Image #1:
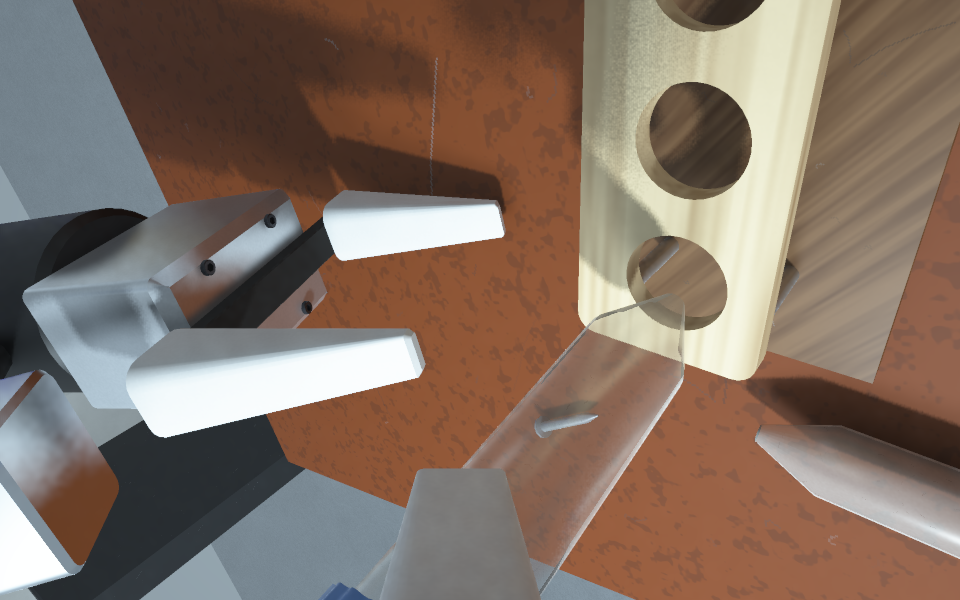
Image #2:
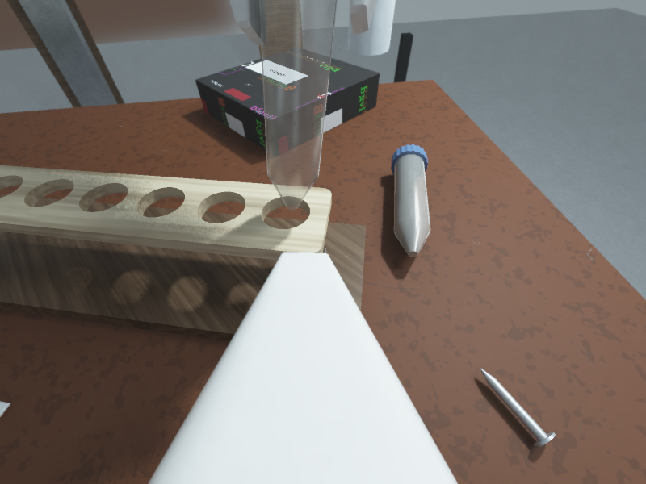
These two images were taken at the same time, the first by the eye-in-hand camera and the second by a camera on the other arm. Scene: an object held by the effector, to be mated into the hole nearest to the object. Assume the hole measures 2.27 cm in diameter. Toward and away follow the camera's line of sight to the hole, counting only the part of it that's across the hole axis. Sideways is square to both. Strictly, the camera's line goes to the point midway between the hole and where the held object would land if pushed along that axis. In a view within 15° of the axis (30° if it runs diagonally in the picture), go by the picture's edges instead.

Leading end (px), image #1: (672, 303)
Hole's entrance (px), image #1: (674, 284)
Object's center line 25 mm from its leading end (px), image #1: (618, 374)
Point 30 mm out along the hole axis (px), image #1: (607, 354)
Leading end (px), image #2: (292, 206)
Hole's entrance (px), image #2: (285, 211)
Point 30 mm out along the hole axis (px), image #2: (277, 154)
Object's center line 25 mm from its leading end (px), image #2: (293, 158)
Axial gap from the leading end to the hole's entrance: 3 mm
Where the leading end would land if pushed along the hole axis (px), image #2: (292, 210)
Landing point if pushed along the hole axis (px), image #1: (678, 297)

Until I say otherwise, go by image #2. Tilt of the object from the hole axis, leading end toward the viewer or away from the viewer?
Away

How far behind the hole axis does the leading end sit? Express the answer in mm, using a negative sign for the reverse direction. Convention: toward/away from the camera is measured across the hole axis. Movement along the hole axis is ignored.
0

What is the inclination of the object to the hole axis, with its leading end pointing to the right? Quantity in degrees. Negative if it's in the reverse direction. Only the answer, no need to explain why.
-6.1

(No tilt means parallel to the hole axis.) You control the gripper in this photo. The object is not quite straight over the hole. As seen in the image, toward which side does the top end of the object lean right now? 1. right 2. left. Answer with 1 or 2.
1

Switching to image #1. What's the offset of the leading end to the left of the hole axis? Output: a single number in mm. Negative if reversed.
-3

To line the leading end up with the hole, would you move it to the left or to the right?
Left
